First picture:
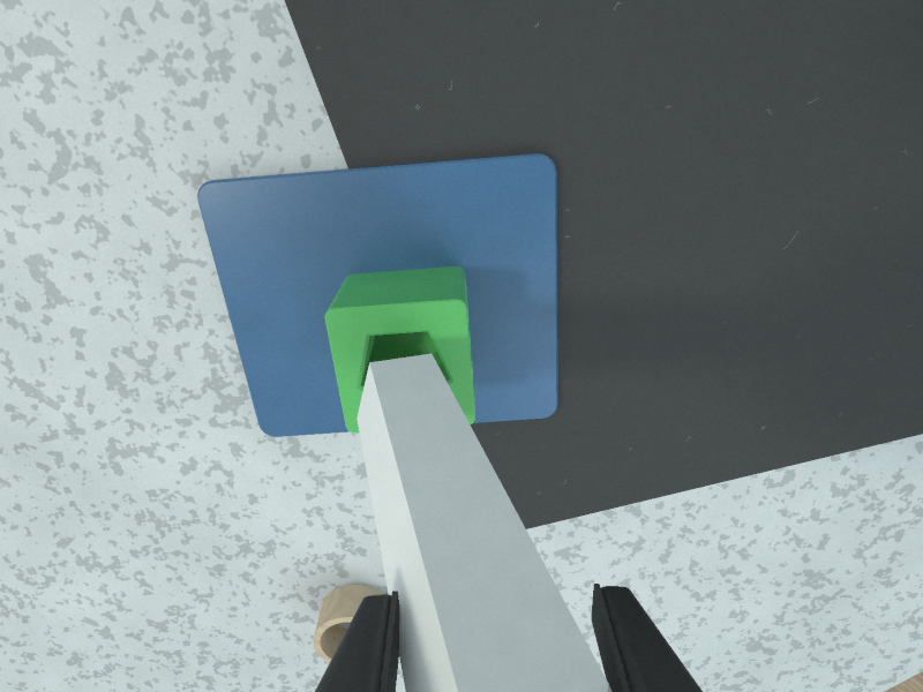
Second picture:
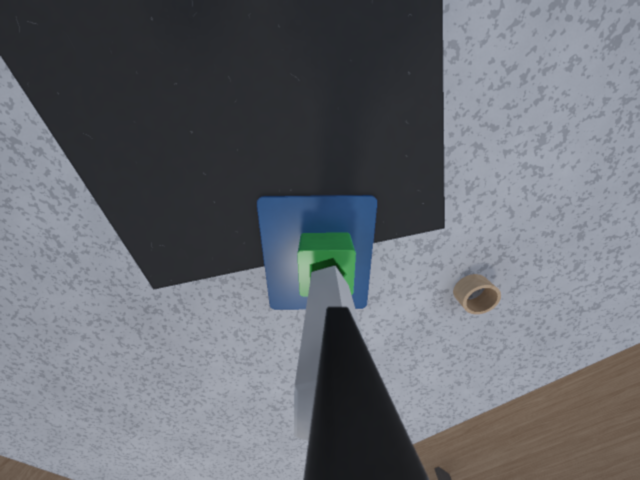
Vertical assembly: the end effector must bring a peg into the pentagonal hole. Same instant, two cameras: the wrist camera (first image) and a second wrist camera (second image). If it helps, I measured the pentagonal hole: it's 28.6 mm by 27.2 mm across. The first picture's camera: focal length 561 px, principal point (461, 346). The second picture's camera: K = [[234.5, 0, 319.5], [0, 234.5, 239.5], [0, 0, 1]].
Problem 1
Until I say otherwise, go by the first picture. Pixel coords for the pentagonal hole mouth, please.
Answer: (403, 370)
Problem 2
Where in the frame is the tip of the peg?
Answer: (404, 394)
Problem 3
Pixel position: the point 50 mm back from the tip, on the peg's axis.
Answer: (442, 502)
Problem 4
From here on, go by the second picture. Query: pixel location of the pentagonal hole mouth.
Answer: (326, 274)
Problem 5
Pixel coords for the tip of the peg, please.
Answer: (327, 283)
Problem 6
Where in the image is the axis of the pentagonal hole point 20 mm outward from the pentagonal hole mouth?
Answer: (327, 290)
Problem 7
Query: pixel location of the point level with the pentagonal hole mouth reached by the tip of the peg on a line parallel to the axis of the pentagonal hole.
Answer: (327, 273)
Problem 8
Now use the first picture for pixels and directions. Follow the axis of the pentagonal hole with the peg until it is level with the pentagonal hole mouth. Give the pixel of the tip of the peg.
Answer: (407, 371)
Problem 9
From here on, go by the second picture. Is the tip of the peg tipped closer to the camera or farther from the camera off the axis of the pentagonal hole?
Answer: farther
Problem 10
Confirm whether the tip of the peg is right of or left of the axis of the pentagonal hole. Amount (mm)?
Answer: right, 1 mm
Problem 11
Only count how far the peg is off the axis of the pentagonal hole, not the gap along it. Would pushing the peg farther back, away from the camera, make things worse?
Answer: No
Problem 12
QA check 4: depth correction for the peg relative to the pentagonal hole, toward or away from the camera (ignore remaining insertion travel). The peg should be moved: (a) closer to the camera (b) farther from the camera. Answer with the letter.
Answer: b
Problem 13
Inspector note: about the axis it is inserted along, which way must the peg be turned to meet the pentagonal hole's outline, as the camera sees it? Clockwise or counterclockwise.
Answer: counterclockwise
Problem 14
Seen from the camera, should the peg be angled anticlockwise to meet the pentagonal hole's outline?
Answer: Yes
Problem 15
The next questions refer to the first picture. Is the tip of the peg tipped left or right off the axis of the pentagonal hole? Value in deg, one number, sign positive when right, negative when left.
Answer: -13.5
